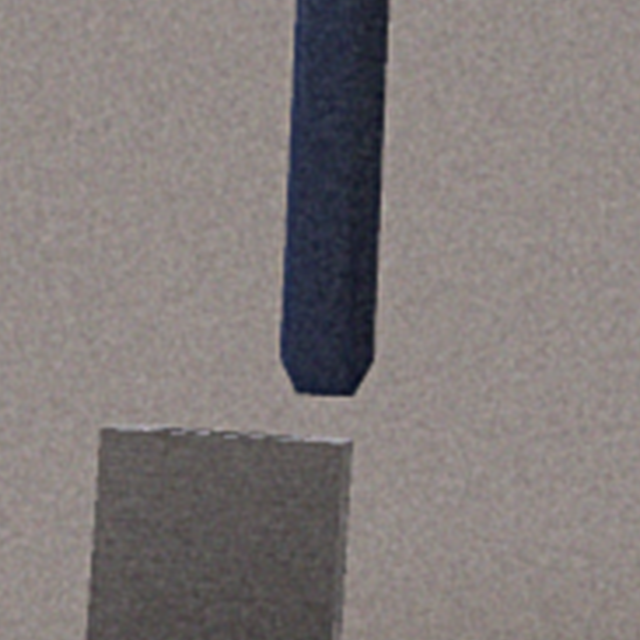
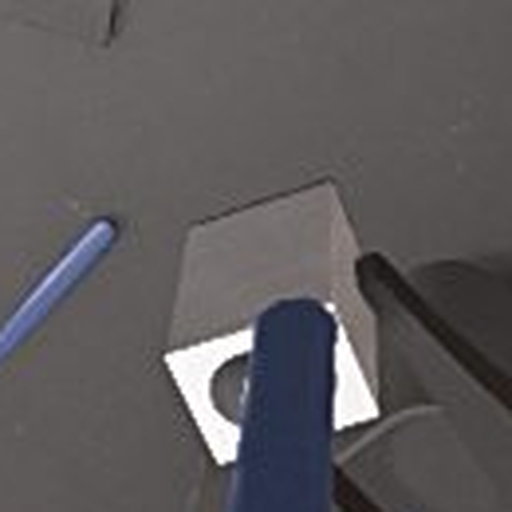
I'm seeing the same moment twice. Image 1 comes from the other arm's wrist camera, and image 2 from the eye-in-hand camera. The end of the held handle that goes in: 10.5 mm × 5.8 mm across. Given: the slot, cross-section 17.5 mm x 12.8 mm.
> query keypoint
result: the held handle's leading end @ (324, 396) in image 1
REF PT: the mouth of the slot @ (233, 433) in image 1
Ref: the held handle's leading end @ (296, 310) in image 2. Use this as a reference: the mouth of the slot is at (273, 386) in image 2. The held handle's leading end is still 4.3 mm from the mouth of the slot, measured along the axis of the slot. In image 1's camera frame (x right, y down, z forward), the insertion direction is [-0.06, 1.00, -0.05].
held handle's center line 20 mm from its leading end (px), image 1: (333, 212)
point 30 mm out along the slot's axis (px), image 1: (252, 135)
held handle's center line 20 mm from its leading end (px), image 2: (289, 399)
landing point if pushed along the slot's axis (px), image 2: (297, 293)
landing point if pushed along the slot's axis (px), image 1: (322, 436)
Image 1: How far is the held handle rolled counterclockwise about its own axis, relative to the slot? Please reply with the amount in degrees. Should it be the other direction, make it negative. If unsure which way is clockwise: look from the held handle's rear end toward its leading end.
-14
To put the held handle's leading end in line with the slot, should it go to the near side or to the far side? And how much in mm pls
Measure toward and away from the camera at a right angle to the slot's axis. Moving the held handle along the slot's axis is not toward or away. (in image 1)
near side, 11.1 mm
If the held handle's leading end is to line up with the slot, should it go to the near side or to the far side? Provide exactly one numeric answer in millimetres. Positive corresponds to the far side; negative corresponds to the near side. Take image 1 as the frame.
-11.1
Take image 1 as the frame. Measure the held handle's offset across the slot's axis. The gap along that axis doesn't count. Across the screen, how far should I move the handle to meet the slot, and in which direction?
9.1 mm to the left
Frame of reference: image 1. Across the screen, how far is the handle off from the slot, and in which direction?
9.1 mm to the right
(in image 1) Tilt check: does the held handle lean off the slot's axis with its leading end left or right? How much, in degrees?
right, 1 degree
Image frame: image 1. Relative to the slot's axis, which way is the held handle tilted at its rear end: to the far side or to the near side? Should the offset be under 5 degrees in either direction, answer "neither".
neither
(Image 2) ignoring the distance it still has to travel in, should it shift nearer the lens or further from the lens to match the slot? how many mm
further from the lens, 14.2 mm
